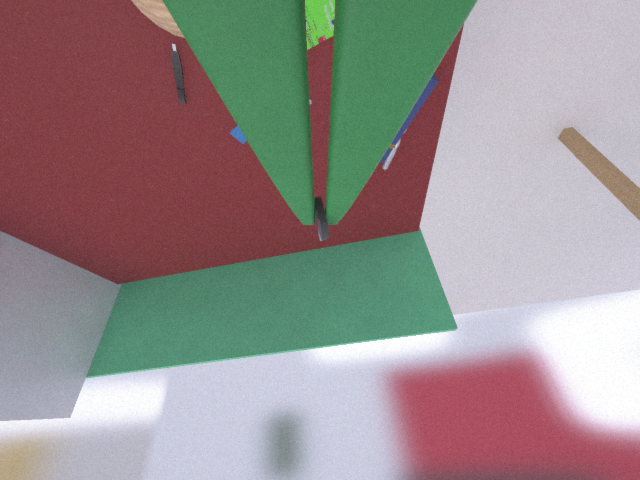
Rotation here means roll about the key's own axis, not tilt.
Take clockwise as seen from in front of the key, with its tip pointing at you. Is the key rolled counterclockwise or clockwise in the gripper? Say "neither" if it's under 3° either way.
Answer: clockwise
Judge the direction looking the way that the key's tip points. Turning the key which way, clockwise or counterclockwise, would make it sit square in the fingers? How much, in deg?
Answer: clockwise, 12°
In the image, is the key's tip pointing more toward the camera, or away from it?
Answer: away
